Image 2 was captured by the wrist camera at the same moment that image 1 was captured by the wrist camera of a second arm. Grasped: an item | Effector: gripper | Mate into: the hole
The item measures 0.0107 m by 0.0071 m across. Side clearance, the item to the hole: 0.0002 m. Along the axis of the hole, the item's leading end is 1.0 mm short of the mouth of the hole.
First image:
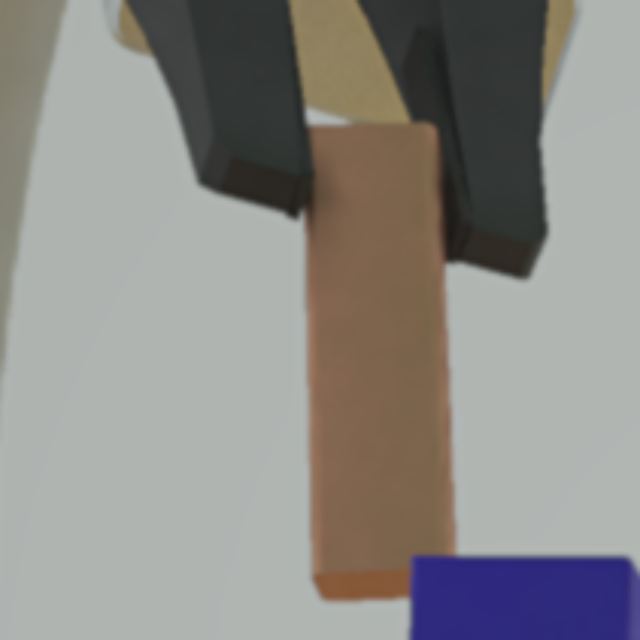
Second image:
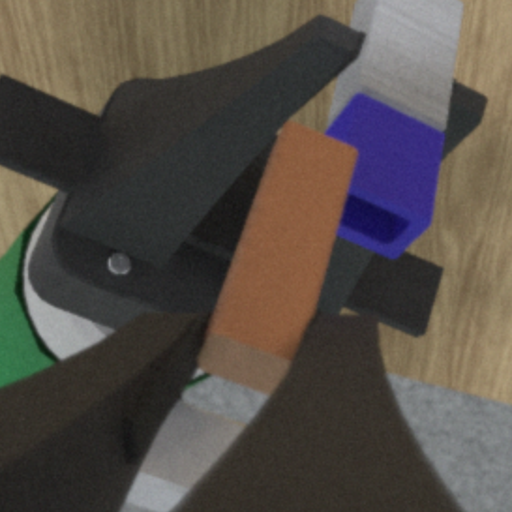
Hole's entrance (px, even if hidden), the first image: (533, 571)
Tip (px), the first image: (386, 585)
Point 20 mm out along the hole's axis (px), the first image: (539, 307)
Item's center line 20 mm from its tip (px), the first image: (379, 351)
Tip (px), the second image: (315, 152)
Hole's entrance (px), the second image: (367, 221)
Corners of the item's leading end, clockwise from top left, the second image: (286, 118), (360, 149), (342, 184), (269, 154)
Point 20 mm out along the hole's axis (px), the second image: (345, 335)
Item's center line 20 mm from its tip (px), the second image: (283, 253)
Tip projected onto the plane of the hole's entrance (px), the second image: (316, 146)
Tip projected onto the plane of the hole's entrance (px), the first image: (385, 597)
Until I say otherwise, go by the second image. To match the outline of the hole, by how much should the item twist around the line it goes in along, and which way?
Clockwise, 7°.
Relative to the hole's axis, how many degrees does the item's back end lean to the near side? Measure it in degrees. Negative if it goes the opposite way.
9
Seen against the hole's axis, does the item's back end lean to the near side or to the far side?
Near side
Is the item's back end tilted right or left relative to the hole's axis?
Left
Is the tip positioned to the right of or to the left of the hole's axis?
Left
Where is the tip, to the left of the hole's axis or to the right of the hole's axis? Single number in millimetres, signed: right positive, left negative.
-9.2
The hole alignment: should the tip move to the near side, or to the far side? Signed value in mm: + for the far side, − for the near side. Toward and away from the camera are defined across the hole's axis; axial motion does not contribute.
13.8
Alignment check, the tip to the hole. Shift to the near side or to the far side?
Far side
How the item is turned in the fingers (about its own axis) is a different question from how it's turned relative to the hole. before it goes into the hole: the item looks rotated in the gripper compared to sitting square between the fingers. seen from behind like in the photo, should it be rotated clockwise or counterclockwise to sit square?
counterclockwise
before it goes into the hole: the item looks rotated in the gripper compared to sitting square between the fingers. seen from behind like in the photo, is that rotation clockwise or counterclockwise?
clockwise
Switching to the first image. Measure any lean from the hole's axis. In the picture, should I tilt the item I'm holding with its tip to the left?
Yes
